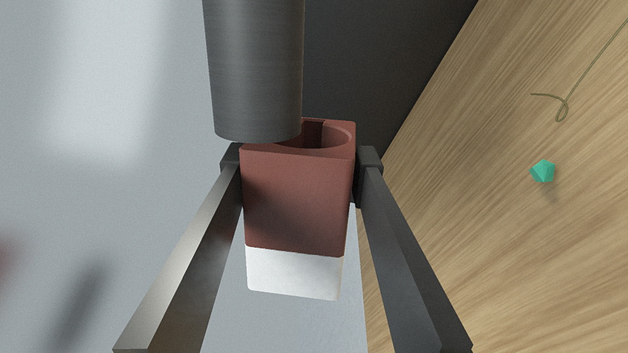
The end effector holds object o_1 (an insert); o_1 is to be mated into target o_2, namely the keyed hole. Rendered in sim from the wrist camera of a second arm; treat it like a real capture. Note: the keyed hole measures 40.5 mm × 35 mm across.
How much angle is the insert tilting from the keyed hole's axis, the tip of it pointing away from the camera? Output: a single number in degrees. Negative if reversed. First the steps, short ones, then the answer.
If it were straight, the insert would be seen about 73° from end-on
It's seen about 73° from end-on
Its back end leans 73 - 73 = 0°
Answer: 0

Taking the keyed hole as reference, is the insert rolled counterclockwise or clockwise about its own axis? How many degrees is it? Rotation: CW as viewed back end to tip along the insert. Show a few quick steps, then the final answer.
Across its tip, its midline runs from [219, 125] to [299, 133]
Matched to the keyed hole, that would run from [218, 125] to [300, 133]
So it's rolled about 2° clockwise
Answer: clockwise, 2°

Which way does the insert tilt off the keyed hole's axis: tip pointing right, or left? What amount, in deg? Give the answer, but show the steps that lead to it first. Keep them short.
Tip at [258, 129]
30 mm back along its center line: [256, 50]
If it were straight, that would be at [256, 50]
The difference has a component of 0.0 px right
At about 2.79 px/mm, that's 0.0 / 2.79 = 0.0 mm
Its back end leans asin(0.0 / 30) = 0° that way
Answer: 0°
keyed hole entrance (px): [306, 133]
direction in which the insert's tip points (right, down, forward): [-0.06, 0.90, 0.42]
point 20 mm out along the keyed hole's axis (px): [308, 82]

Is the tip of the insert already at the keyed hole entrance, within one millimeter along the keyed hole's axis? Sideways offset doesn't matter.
yes
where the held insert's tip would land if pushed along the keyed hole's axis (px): [258, 129]
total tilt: 0°
